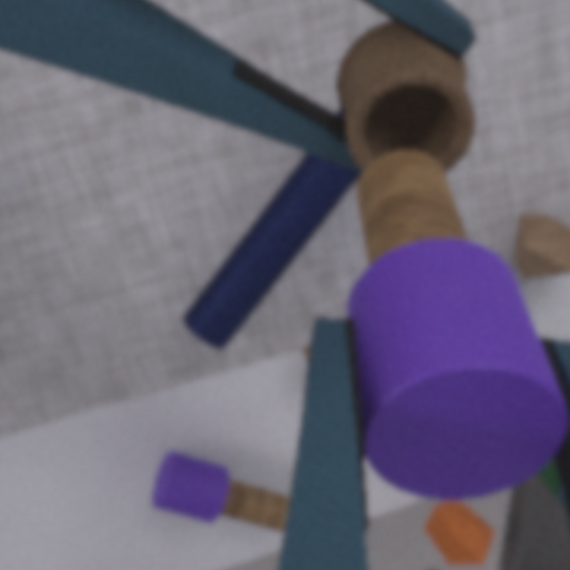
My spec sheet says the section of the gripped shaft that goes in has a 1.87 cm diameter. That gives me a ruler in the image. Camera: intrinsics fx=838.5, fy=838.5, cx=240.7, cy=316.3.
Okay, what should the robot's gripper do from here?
Swing the gripped shaft's rear end 2° left, pivoting on its tip. Shift the gripped shaft 4.2 mm right and 8.5 mm towards the camera. Then slide it straight in.
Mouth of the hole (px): (411, 132)
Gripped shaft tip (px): (401, 190)
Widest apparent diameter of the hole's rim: 96 px
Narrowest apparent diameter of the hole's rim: 81 px
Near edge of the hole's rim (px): (403, 90)
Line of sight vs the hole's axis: 30°
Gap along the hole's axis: 7.2 mm
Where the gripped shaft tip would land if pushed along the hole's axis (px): (398, 172)
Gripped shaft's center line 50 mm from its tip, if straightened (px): (432, 358)
